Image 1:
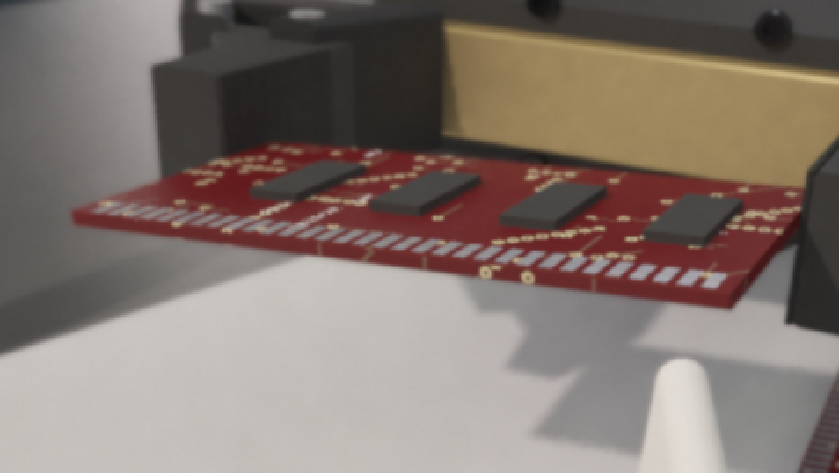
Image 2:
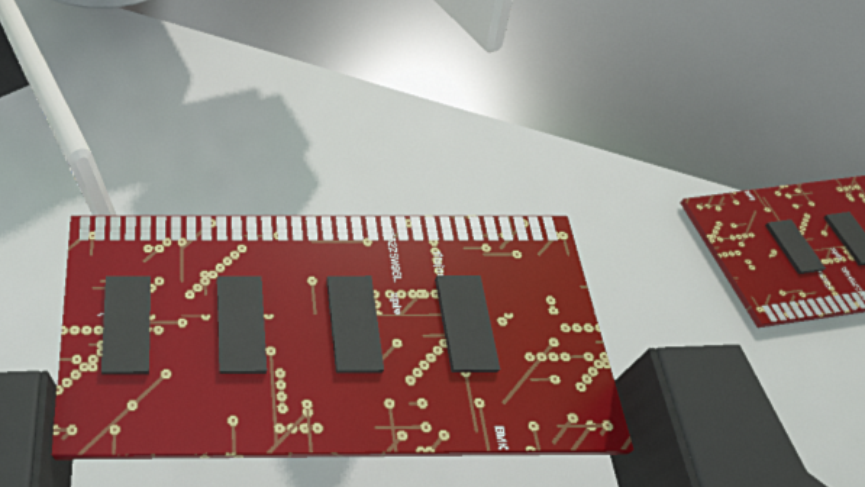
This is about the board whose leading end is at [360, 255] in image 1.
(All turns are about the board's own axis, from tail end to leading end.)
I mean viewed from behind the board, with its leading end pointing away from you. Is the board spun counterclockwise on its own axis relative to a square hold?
no
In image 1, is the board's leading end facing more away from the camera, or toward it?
toward
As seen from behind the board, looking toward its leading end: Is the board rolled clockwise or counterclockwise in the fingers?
clockwise
